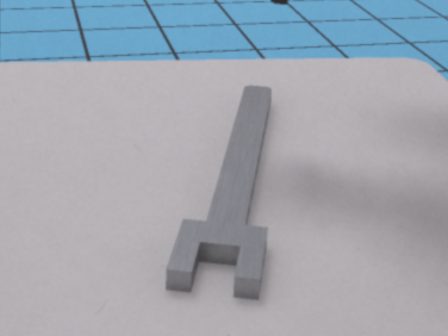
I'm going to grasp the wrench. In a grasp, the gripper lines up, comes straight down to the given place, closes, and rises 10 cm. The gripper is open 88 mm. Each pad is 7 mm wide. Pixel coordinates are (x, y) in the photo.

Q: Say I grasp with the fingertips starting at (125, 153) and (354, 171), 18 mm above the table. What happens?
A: The fingers miss it, and close on air.
